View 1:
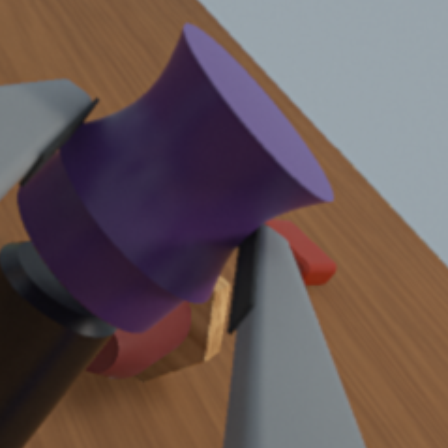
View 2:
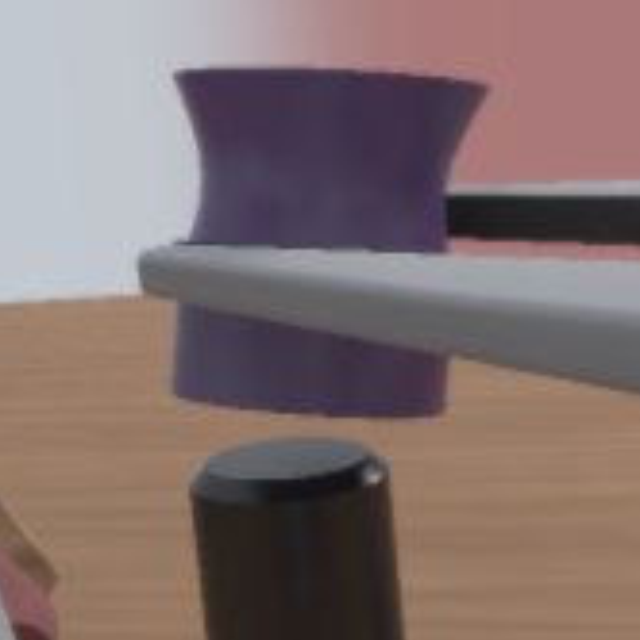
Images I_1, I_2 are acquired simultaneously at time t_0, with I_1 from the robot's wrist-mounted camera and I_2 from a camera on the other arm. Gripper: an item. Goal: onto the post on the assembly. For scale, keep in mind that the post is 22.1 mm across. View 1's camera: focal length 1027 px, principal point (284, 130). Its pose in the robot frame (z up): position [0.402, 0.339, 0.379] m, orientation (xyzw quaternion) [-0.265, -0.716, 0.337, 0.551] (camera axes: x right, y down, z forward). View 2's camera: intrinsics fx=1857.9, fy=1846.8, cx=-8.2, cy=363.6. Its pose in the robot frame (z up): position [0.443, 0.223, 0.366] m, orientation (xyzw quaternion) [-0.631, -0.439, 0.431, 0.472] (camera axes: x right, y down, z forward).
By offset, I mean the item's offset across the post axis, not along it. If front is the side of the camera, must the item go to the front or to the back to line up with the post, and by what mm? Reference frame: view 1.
To the back, 4.4 mm.

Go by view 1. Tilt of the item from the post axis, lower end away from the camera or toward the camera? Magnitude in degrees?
0 degrees

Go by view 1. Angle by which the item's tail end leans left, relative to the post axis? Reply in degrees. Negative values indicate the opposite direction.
-12

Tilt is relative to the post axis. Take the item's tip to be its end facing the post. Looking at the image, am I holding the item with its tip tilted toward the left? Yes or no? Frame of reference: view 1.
Yes
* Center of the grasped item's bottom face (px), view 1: (87, 254)
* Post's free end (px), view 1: (67, 278)
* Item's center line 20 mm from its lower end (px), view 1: (186, 173)
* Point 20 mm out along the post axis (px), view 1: (142, 181)
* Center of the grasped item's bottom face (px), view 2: (306, 402)
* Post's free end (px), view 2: (285, 457)
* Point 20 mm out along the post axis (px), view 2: (267, 280)
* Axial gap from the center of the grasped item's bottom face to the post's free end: 6.8 mm
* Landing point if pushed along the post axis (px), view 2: (312, 462)
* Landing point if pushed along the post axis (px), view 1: (61, 288)
